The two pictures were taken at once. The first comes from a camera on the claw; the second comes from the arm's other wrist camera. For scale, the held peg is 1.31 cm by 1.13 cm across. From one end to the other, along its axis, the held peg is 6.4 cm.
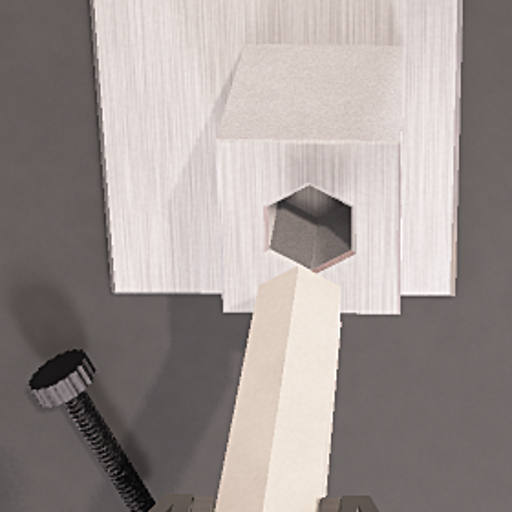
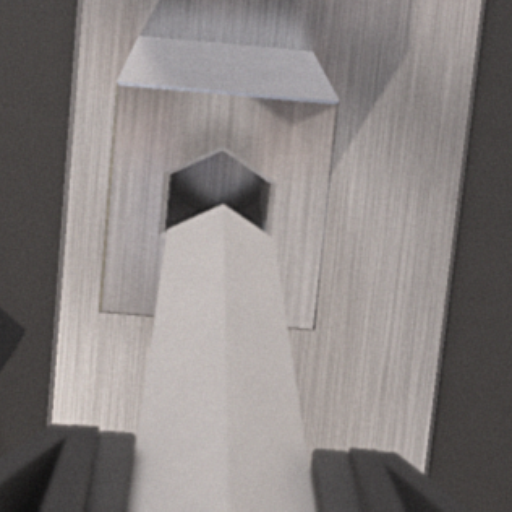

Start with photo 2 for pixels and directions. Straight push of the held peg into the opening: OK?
Yes. It's lined up and straight, so slide it straight in.
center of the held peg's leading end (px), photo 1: [299, 306]
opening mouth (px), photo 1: [310, 230]
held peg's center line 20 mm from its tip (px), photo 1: [288, 388]
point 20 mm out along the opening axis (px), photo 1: [300, 297]
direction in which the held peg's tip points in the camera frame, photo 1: [0.00, -0.37, 0.93]
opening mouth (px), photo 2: [217, 208]
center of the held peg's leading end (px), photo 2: [217, 263]
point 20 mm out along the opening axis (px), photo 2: [217, 263]
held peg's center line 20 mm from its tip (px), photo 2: [217, 340]
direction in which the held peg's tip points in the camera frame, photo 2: [0.00, -0.13, 0.99]
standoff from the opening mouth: 21.6 mm
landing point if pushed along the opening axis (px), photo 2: [217, 205]
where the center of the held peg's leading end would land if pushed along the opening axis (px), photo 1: [310, 232]
